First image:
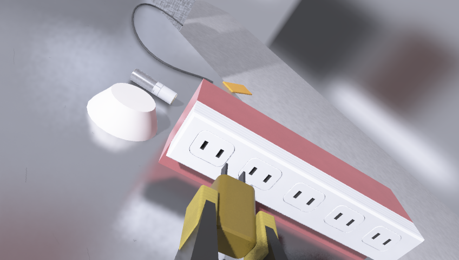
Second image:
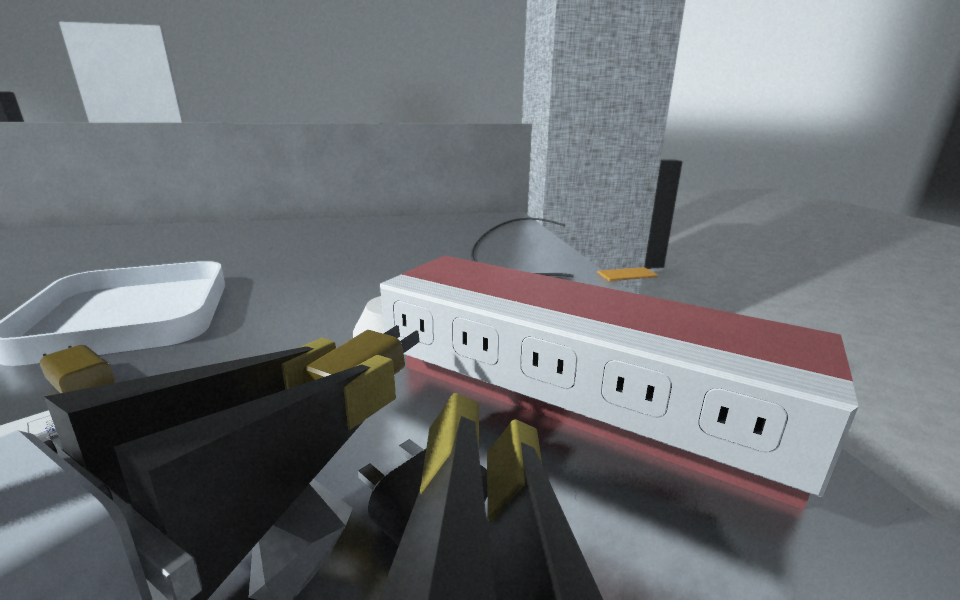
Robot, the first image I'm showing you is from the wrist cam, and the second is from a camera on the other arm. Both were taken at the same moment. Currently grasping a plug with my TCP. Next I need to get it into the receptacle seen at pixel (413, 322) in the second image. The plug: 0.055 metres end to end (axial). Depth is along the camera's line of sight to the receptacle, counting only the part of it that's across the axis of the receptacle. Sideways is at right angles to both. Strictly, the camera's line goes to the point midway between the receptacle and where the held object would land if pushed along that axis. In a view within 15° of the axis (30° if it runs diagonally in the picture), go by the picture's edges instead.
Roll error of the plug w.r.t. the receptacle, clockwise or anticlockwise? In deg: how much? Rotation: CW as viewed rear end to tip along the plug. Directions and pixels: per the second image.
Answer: 2° anticlockwise
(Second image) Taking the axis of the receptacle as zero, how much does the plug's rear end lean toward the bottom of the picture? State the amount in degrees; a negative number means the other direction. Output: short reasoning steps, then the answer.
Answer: Tip at (408, 333)
20 mm back along its center line: (381, 351)
If it were straight, that would be at (381, 349)
The difference has a component of 1.9 px toward the bottom of the picture
At about 2.12 px/mm, that's 1.9 / 2.12 = 0.9 mm
Its rear end leans asin(0.9 / 20) = 3° that way, so its tip points toward the top of the picture
So: 3
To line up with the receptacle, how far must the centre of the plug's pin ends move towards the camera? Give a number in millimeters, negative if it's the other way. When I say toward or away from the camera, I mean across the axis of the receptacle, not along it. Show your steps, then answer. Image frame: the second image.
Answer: The second image: tip at (408, 333), receptacle at (413, 322)
The first image: tip at (233, 170), receptacle at (212, 149)
Let g be the gap along the axis, d the offset away from the second image's camera, and s the offset downward in the second image
s ≈ 3.4 mm
In the second image it looks 4.5 mm out along the axis: 0.73 g + 0.69 d - 0.01 s = 4.5
In the first image it looks 15.4 mm across the axis (right is positive): -0.97 d + 0.23 s = 15.4
Solving: g = 20.5 mm, d = -15.1 mm
So: -15.1
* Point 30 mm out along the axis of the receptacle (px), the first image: (208, 176)
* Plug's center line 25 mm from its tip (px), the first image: (231, 198)
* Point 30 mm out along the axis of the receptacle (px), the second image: (375, 344)
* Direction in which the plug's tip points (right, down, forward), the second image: [0.52, -0.38, 0.77]
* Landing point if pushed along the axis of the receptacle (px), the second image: (432, 318)
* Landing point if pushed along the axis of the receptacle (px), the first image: (233, 152)
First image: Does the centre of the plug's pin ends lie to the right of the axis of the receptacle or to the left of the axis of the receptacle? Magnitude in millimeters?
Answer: 15.4 mm right
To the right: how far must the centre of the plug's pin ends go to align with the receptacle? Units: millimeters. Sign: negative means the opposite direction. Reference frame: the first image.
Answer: -15.4
